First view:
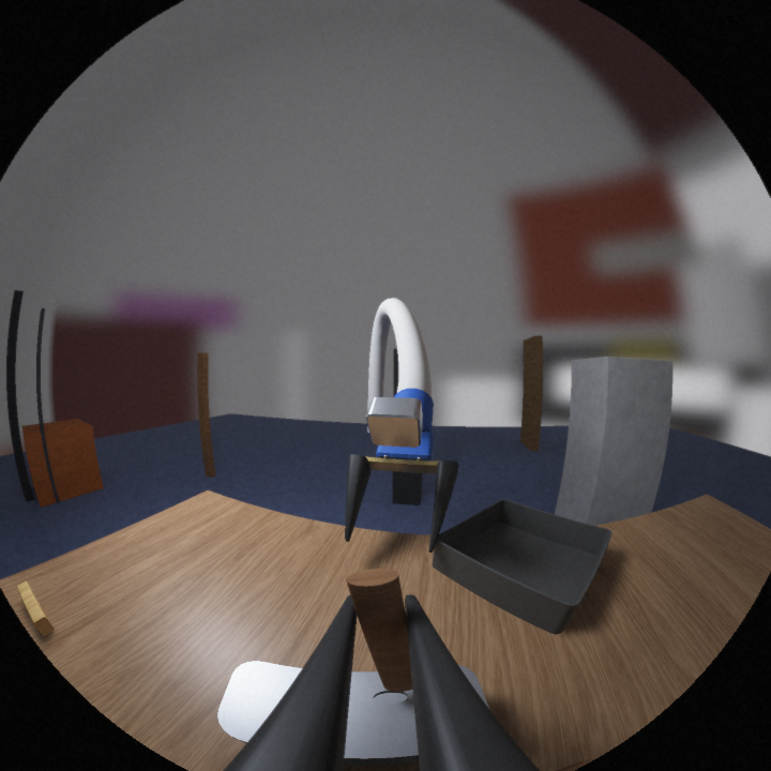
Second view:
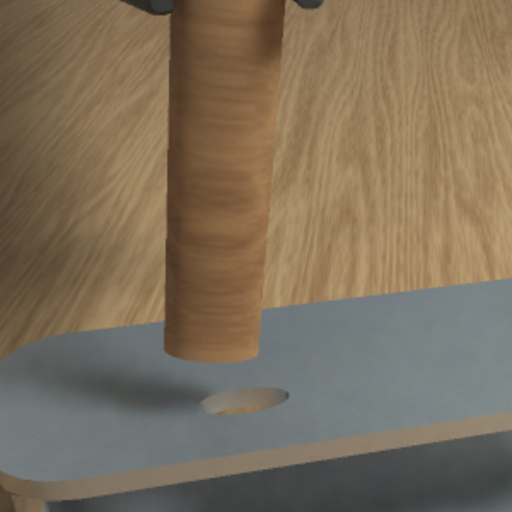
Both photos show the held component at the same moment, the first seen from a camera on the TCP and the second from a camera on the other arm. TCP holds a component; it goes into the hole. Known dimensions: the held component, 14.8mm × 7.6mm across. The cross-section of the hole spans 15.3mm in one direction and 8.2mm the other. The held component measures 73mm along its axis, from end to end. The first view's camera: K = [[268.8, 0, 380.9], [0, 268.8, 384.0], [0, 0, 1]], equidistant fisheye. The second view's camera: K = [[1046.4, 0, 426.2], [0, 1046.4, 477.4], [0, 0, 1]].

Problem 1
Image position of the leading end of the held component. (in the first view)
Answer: (401, 685)
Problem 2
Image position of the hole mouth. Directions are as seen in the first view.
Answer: (390, 697)
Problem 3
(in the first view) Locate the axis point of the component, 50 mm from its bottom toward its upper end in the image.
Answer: (384, 625)
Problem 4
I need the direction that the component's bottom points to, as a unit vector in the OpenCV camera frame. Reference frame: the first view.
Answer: [0.15, 0.99, 0.00]
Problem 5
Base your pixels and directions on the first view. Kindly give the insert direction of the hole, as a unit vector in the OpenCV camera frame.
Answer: [0.00, 1.00, 0.04]
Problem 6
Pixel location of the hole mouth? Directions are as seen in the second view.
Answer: (243, 400)
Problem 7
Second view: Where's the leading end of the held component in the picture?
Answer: (211, 350)
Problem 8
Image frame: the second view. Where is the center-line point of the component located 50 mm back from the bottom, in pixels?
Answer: (227, 19)
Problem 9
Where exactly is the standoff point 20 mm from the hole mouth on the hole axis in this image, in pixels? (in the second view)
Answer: (231, 290)
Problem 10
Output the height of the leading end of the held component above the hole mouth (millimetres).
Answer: 11.0 mm
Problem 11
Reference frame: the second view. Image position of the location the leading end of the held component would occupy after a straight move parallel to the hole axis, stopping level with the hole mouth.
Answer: (219, 409)
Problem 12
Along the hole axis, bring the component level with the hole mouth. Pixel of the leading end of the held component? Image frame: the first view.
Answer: (400, 693)
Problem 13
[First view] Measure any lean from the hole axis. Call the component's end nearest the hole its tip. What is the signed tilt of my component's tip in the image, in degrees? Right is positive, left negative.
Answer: 9°
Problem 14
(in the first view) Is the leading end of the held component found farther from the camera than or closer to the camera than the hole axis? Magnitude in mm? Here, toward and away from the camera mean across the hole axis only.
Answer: Farther, 2.6 mm
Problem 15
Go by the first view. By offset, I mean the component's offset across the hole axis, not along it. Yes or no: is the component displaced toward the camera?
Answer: No
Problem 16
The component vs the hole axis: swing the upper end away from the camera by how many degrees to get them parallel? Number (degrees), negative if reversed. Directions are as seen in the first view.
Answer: -1
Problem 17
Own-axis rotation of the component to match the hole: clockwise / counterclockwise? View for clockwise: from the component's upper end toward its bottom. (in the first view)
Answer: Counterclockwise
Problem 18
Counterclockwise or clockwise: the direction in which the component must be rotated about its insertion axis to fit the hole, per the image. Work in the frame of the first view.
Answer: counterclockwise
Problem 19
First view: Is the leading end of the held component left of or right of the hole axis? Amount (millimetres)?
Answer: Right, 3.9 mm
